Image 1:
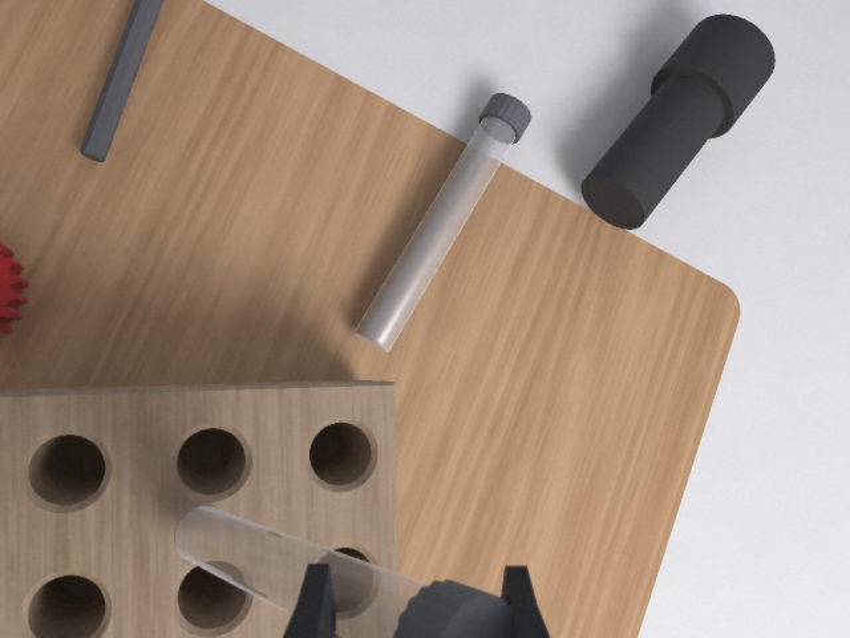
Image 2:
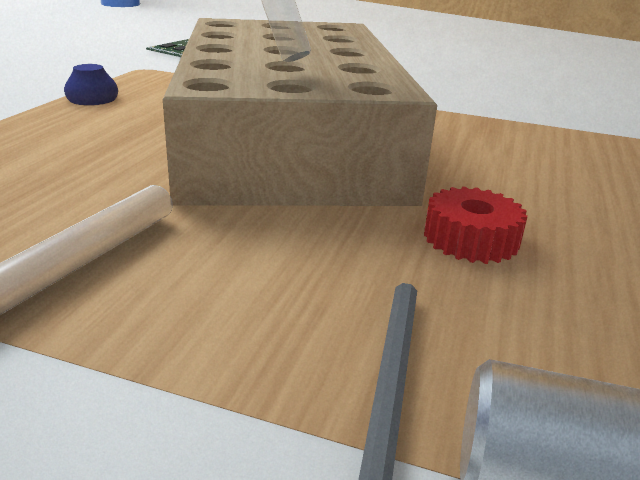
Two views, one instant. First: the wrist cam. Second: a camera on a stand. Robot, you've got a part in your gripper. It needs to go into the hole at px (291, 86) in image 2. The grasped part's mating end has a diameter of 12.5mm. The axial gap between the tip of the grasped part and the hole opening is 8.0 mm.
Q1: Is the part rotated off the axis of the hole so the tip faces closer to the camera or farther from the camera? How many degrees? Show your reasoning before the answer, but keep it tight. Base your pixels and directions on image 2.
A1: If it were straight, the part would be seen about 78° from end-on
It's seen about 77° from end-on
Its rear end leans 78 - 77 = 1° closer to the camera, so its tip points farther from the camera
So: Farther, 1 deg

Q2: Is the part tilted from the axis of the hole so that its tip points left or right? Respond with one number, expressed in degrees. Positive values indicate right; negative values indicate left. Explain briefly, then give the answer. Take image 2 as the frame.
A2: Tip at [297, 56]
10 mm back along its center line: [289, 32]
If it were straight, that would be at [298, 30]
The difference has a component of 9.0 px left
At about 2.52 px/mm, that's 9.0 / 2.52 = 3.6 mm
Its rear end leans asin(3.6 / 10) = 21° that way, so its tip points right
So: +21

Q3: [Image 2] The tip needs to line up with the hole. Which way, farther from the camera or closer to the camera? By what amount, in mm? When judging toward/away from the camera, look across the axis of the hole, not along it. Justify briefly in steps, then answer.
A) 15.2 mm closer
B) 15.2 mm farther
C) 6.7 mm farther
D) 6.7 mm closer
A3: Tip at [297, 56], hole at [291, 86]
Gap along the axis ≈ 8.0 mm
Pushed straight in, it lands at [296, 76]
Its miss has a component of 9.9 px farther from the camera
Scale that way ≈ 0.65 px/mm
Offset = 9.9 / 0.65 = 15.2 mm
So: A
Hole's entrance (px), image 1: [211, 462]
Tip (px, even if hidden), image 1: [199, 533]
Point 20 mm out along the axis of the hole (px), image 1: [214, 473]
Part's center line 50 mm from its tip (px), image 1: [310, 581]
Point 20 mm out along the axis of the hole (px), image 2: [292, 32]
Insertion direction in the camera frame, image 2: [-0.05, 0.87, 0.49]
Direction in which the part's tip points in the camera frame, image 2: [0.31, 0.81, 0.49]
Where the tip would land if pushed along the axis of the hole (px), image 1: [198, 526]

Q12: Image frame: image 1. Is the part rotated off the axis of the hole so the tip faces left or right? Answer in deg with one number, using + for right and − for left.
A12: -21

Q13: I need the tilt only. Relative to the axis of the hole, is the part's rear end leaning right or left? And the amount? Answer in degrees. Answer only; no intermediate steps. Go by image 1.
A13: Right, 21 deg
